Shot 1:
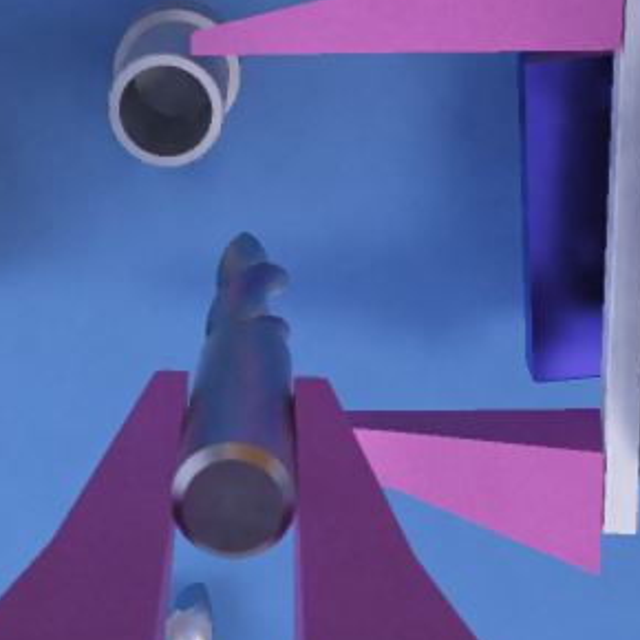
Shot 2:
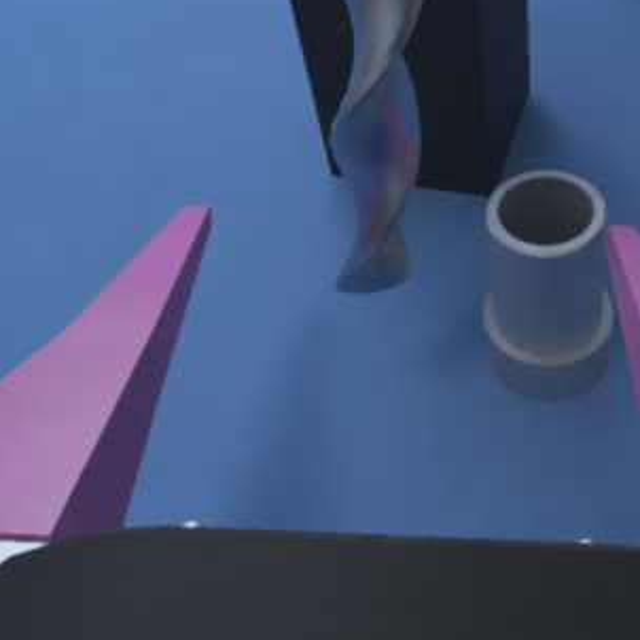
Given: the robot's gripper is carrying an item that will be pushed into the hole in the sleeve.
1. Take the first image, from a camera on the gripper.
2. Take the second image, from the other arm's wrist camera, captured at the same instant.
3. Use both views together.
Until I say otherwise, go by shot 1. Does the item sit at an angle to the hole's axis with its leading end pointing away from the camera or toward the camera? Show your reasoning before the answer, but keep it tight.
If it were straight, the item would be seen about 22° from end-on
It's seen about 13° from end-on
Its tail end leans 22 - 13 = 9° toward the camera, so its leading end points away from the camera
=> away
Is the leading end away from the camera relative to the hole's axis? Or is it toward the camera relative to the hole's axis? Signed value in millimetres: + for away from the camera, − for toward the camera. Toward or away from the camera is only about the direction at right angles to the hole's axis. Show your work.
Shot 1: leading end at [253, 264], hole at [165, 111]
Shot 2: leading end at [372, 278], hole at [545, 210]
Let g be the gap along the axis, d the offset away from shot 1's camera, and s the offset to the right in shot 1
s ≈ 19.0 mm
In shot 1 it looks 21.4 mm out along the axis: 0.27 g + 0.95 d - 0.15 s = 21.4
In shot 2 it looks -10.5 mm out along the axis: 0.7 g + 0.09 d - 0.71 s = -10.5
Solving: g = 1.0 mm, d = 25.2 mm
=> +25.2
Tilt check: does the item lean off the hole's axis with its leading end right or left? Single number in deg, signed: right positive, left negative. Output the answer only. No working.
+2
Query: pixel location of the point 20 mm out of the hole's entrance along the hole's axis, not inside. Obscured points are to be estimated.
[156, 144]
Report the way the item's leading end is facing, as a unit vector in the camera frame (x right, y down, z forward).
[0.02, -0.27, 0.96]
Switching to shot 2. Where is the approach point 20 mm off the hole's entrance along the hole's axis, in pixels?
[543, 119]
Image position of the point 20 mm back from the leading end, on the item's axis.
[374, 189]
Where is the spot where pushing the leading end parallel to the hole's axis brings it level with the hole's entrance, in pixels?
[373, 282]
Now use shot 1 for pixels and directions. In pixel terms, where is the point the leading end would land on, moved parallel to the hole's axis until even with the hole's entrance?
[254, 262]
